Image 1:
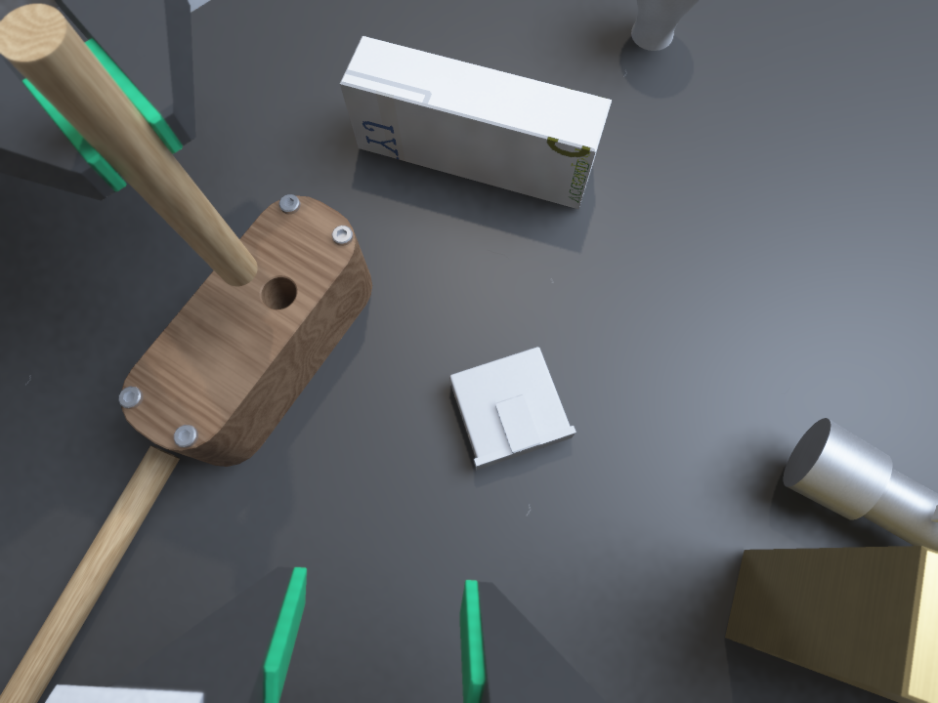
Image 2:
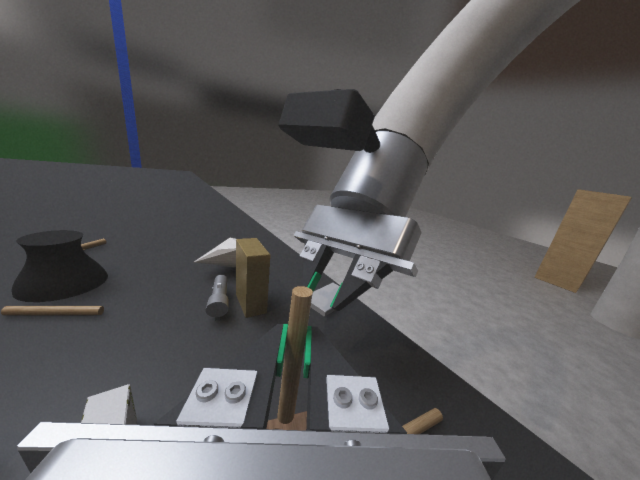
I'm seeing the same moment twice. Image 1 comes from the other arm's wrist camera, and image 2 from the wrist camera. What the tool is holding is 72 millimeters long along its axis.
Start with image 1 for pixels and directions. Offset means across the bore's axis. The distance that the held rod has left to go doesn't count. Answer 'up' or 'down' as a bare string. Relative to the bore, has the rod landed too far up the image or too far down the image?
down
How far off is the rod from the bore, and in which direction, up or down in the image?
2 mm down
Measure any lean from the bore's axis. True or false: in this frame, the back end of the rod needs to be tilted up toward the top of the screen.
True
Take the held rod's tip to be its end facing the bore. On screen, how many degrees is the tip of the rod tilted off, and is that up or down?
2°, up
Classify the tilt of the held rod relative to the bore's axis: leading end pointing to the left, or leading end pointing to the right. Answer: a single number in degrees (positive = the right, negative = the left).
-1
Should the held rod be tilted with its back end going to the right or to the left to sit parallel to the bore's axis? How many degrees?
Left, 1 deg
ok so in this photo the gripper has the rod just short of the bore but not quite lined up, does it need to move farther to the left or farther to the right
farther to the right
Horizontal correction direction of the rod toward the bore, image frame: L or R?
R
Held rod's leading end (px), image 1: (239,269)
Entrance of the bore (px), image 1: (278,292)
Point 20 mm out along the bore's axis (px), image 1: (252,258)
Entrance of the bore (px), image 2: (275,437)
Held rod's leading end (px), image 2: (285,415)
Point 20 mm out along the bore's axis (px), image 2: (278,412)
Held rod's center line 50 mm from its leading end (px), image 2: (296,334)
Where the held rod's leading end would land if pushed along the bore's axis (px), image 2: (283,439)
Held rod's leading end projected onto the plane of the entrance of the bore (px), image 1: (265,300)
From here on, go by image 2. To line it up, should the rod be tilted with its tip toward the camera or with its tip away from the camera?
Tilt it 2° with its tip away from the camera.
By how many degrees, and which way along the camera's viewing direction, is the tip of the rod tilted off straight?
2° toward the camera
